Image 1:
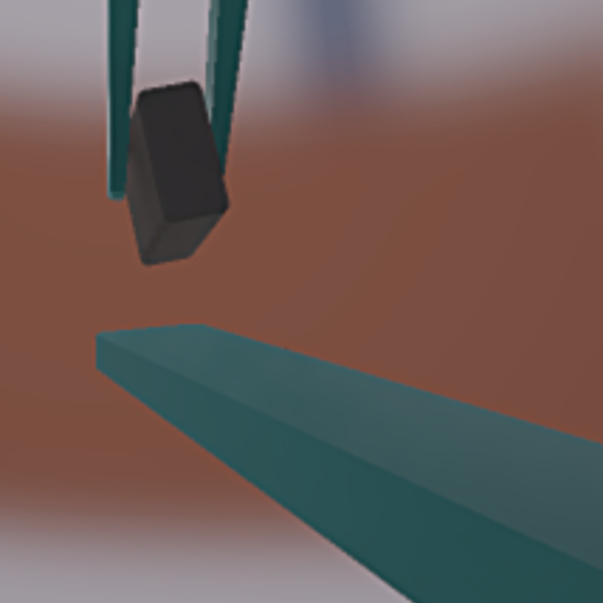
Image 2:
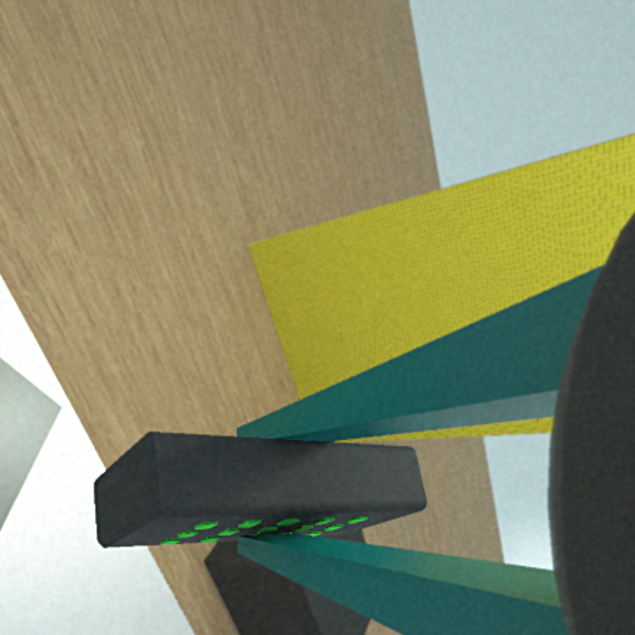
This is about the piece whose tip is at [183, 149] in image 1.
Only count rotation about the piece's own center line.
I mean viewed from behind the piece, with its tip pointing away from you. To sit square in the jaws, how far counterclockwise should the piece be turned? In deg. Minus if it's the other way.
16

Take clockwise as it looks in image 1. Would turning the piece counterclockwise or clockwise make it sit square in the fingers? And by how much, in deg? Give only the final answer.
Clockwise, 16°
